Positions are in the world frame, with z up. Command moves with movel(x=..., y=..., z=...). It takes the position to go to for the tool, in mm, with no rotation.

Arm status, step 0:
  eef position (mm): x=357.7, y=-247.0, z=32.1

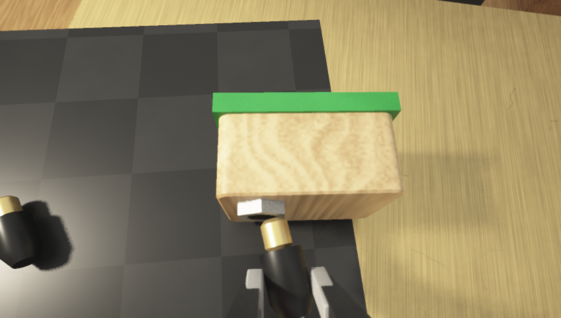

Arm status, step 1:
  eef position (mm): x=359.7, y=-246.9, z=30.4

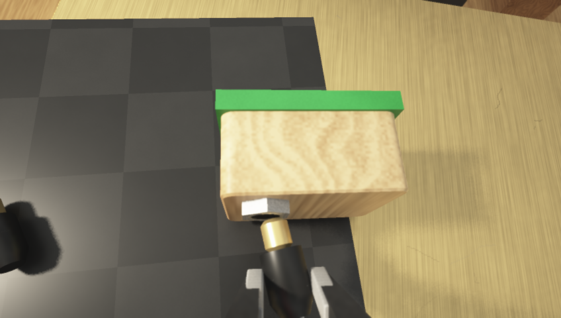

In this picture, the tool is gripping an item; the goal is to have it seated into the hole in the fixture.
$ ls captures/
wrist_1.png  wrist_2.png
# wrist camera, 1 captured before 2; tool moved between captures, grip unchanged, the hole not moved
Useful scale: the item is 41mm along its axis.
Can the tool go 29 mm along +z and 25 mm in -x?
movel(x=334.7, y=-246.9, z=59.4)
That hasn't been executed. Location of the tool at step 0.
x=357.7, y=-247.0, z=32.1
